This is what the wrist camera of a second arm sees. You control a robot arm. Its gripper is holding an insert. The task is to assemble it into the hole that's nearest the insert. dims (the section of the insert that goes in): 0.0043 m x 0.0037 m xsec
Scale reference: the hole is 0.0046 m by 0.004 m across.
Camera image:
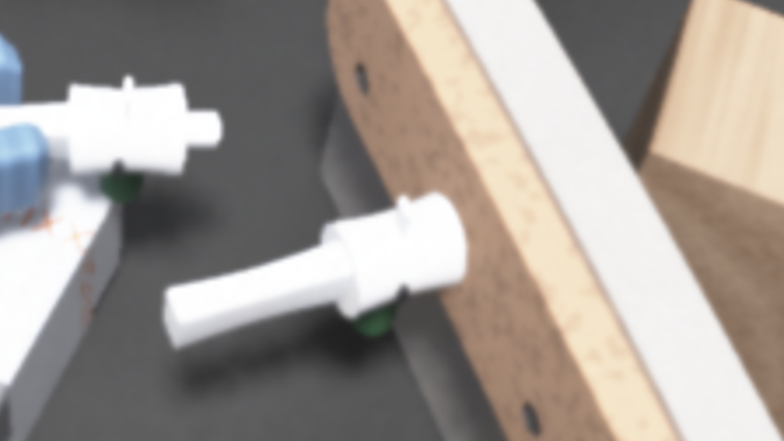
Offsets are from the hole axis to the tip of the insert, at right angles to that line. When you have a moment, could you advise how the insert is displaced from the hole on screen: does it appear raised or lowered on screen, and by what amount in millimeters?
Lowered, 1.7 mm
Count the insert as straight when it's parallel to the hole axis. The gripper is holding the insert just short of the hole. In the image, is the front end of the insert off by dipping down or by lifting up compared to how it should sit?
down
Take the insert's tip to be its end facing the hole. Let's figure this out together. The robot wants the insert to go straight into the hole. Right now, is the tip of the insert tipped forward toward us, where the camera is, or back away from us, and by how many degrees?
Forward toward us, 8.9 degrees.
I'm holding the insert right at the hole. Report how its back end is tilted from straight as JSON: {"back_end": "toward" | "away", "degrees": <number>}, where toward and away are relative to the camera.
{"back_end": "away", "degrees": 8.9}
